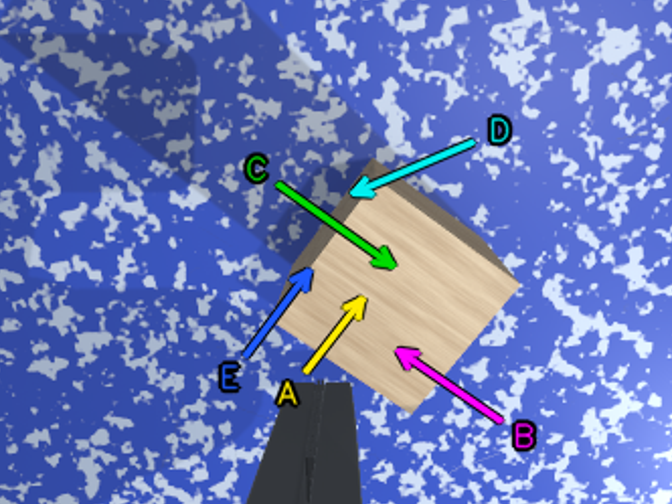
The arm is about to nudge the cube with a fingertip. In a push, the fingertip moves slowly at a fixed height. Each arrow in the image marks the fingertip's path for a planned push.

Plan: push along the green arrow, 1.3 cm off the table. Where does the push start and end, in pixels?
From (278, 184) to (391, 265)

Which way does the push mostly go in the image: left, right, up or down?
right

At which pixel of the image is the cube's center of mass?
(390, 273)

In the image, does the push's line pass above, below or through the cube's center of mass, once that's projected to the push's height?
Through it

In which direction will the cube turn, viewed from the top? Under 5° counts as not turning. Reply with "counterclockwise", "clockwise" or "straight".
straight
